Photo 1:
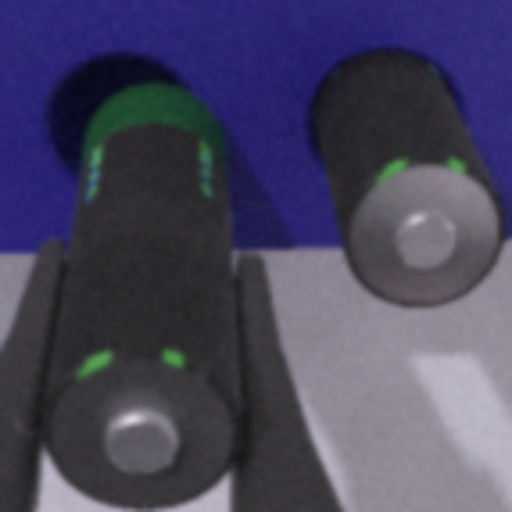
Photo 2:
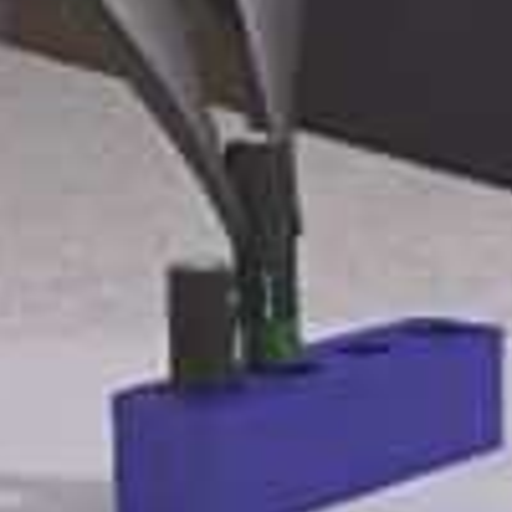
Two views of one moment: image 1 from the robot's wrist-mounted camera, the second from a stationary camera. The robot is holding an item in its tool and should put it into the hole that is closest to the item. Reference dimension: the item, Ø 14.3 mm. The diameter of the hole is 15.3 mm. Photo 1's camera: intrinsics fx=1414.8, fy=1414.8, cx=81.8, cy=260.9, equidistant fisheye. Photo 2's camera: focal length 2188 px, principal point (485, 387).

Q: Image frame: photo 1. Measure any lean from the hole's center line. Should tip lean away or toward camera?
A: away
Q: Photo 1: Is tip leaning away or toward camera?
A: toward
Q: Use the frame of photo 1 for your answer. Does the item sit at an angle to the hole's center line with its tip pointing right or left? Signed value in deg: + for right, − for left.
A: -1
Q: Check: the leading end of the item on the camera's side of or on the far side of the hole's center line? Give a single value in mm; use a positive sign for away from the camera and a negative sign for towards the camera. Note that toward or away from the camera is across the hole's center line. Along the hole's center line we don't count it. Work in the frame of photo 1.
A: +1.2
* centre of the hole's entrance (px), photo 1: (123, 128)
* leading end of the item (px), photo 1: (155, 148)
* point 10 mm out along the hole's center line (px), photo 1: (118, 165)
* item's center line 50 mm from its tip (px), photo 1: (141, 436)
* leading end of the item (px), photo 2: (270, 362)
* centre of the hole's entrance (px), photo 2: (285, 367)
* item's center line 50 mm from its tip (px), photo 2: (257, 139)
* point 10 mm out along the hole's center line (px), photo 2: (285, 323)
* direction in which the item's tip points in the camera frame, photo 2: [0.04, 0.98, 0.20]
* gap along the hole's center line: 1.4 mm
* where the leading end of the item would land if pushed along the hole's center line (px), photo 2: (270, 369)
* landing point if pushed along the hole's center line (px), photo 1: (156, 143)
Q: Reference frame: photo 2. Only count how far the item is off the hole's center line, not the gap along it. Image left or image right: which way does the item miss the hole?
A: Image left
